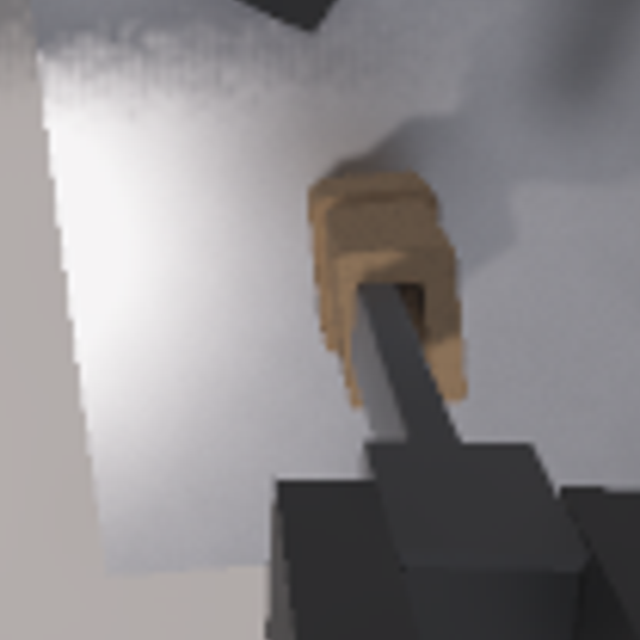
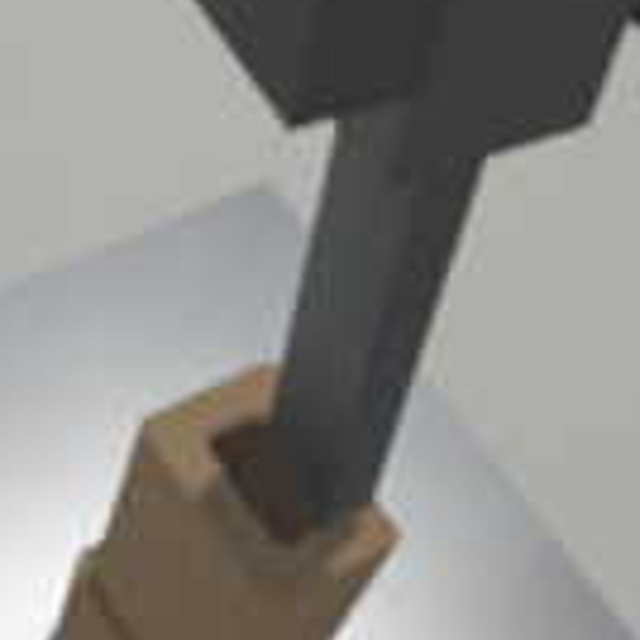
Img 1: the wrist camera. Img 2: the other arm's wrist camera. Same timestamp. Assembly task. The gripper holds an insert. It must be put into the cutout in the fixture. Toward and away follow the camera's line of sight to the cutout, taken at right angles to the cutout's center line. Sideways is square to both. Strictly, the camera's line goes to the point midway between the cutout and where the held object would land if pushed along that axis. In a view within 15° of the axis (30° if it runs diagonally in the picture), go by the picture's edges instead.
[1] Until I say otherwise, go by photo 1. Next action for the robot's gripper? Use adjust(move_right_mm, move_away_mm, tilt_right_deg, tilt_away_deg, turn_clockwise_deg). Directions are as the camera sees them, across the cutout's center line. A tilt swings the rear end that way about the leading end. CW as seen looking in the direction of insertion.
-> adjust(3.4, 2.7, 0, -7, -8)
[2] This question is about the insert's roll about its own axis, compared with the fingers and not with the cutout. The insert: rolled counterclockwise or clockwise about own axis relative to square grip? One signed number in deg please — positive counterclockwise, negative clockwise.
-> 0
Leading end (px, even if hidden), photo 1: (373, 322)
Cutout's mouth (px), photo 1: (402, 329)
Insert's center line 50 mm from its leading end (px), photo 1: (439, 513)
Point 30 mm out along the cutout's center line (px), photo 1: (430, 402)
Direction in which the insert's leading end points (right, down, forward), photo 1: [0.02, -0.31, 0.95]
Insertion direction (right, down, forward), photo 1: [0.07, -0.20, 0.98]
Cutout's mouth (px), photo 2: (270, 477)
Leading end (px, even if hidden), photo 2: (318, 467)
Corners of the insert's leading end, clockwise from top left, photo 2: (269, 430), (311, 416), (368, 504), (324, 520)
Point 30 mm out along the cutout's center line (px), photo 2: (355, 301)
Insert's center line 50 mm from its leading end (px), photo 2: (424, 86)
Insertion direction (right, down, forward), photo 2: [-0.10, 0.56, 0.82]
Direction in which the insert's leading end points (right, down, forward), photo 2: [-0.01, 0.63, 0.77]
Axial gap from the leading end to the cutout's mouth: 2 mm
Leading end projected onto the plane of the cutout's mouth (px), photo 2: (313, 475)
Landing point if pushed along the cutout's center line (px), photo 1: (372, 319)
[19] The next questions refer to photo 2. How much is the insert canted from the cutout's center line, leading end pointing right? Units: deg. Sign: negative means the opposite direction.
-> 7
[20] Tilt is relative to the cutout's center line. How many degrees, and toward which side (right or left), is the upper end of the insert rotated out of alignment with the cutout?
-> 7° to the left
